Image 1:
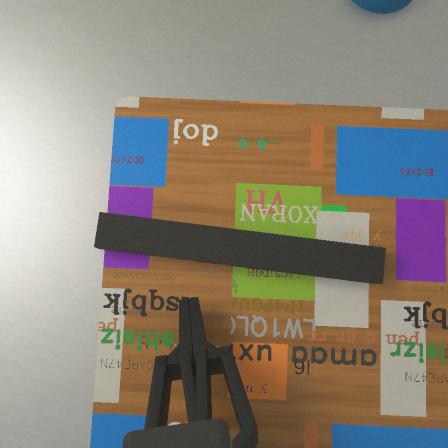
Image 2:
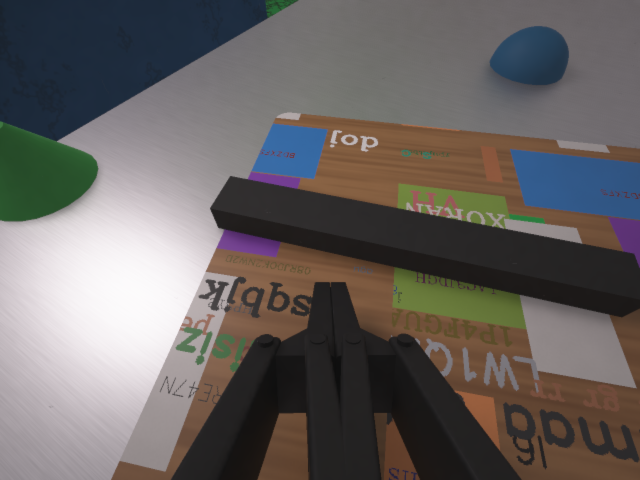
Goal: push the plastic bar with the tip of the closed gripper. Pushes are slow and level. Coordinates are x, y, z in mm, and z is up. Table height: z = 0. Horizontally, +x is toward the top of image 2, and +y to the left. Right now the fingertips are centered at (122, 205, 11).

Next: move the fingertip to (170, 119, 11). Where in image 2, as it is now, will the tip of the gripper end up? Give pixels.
(491, 218)

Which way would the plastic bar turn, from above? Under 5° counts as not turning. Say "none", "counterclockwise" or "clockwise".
counterclockwise
